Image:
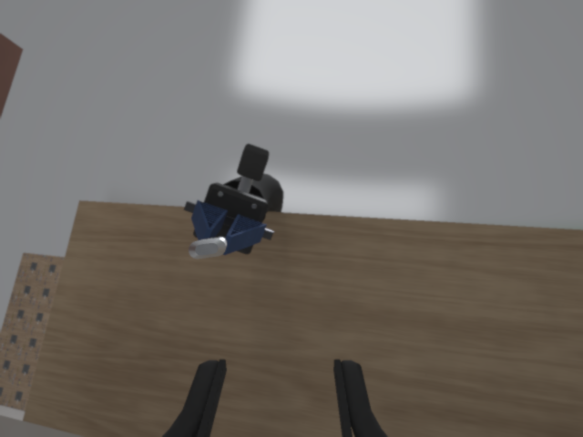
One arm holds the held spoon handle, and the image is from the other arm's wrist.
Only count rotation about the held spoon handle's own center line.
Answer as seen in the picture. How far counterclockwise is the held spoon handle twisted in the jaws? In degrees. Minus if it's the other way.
26
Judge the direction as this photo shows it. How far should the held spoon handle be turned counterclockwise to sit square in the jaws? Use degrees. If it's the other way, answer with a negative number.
-26
